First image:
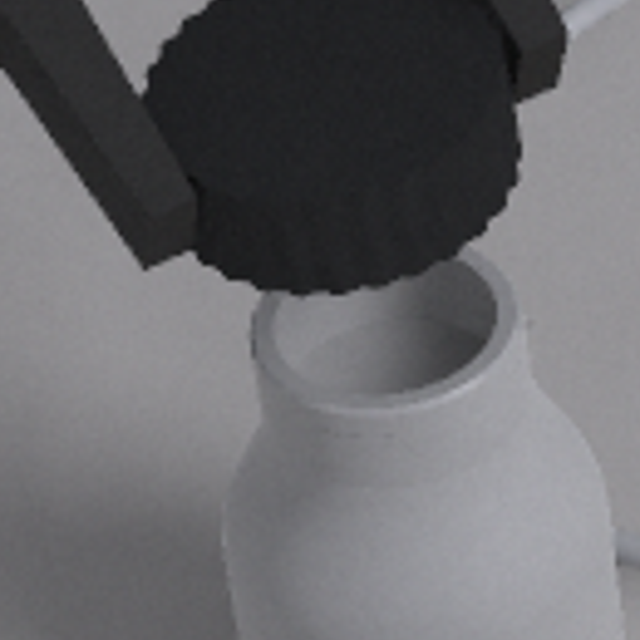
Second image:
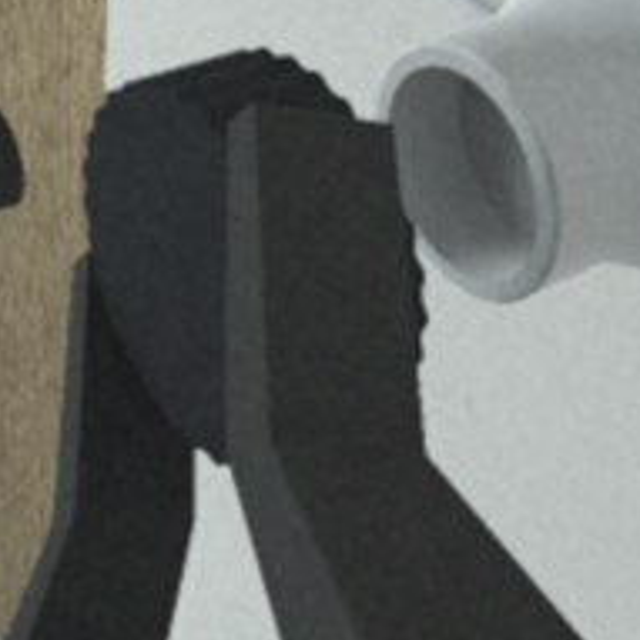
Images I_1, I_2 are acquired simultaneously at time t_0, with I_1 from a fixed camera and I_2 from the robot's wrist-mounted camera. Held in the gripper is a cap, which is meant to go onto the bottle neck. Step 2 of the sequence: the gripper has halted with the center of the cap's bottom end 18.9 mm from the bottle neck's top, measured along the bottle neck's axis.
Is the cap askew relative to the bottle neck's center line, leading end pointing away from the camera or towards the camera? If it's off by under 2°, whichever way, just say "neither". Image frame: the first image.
neither
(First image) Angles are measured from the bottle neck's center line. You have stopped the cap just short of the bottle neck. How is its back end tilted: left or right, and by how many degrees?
Left, 3°
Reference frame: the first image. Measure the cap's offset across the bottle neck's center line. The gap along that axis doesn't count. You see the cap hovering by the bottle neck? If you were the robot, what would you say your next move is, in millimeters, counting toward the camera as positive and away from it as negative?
-1 mm
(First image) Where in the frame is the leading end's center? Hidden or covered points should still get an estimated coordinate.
(343, 172)
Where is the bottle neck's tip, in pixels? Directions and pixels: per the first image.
(385, 319)
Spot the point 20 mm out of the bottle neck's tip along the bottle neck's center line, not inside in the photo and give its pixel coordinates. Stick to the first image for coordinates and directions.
(360, 155)
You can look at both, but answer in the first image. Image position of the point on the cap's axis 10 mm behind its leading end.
(324, 89)
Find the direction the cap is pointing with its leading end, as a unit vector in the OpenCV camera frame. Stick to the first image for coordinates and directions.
[0.07, 0.69, 0.73]
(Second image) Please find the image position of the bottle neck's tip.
(457, 173)
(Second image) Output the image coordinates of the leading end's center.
(295, 234)
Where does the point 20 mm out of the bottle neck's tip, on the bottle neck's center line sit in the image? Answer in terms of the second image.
(276, 246)
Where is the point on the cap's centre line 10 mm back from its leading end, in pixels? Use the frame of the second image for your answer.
(195, 273)
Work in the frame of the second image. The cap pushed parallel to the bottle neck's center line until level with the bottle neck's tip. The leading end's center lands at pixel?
(467, 166)
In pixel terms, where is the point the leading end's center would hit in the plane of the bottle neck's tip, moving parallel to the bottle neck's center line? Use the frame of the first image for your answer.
(367, 328)
